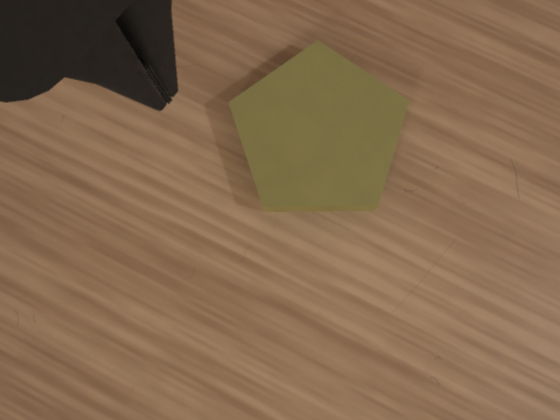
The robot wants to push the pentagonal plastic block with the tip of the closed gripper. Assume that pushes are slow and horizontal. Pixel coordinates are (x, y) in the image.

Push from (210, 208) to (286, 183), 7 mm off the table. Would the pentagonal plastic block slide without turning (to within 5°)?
No
